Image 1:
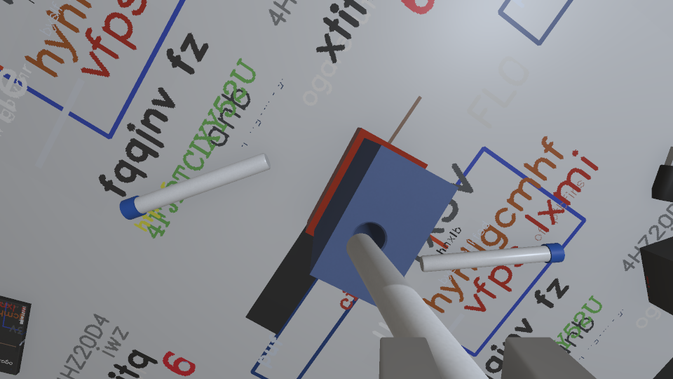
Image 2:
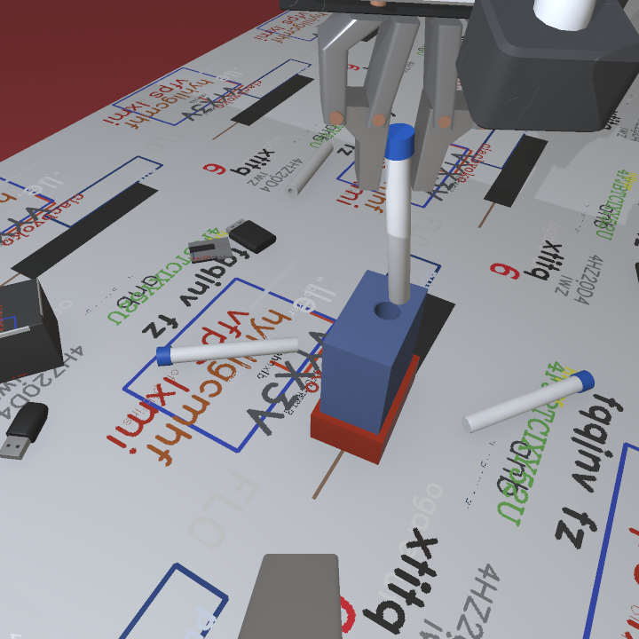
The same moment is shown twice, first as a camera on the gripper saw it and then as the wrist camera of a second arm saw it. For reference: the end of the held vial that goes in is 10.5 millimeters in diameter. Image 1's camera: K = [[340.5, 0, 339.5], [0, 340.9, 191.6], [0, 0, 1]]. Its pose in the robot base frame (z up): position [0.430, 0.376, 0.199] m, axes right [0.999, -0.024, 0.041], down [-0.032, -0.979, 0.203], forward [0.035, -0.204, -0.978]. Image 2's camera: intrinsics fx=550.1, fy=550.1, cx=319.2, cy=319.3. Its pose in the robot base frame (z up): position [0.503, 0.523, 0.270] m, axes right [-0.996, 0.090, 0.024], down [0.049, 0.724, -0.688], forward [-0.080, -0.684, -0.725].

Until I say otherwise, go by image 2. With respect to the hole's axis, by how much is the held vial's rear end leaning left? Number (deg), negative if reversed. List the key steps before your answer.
Tip at (399, 297)
50 mm back along its center line: (398, 217)
If it were straight, that would be at (414, 215)
The difference has a component of 14.9 px left
At about 2.33 px/mm, that's 14.9 / 2.33 = 6.4 mm
Its rear end leans asin(6.4 / 50) = 7° that way, so its tip points right
Answer: 7

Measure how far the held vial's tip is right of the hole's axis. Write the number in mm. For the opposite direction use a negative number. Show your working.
Tip at (399, 297), hole at (387, 309)
Gap along the axis ≈ 8.7 mm
Pushed straight in, it lands at (397, 310)
Its miss has a component of 9.3 px right
Scale that way ≈ 1.97 px/mm
Offset = 9.3 / 1.97 = 4.7 mm
Answer: 4.7

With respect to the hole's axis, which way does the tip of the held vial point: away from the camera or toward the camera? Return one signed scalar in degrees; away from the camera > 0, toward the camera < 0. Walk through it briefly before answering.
Tip at (399, 297)
50 mm back along its center line: (398, 217)
If it were straight, that would be at (414, 215)
The difference has a component of 3.4 px toward the camera
At about 1.36 px/mm, that's 3.4 / 1.36 = 2.5 mm
Its rear end leans asin(2.5 / 50) = 3° that way, so its tip points away from the camera
Answer: 3

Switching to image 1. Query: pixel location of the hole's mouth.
(369, 239)

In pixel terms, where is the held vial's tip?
(359, 245)

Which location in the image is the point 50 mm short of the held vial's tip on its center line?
(409, 319)

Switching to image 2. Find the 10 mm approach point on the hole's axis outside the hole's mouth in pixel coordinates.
(390, 295)

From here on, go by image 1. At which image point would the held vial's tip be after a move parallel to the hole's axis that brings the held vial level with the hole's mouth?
(357, 238)
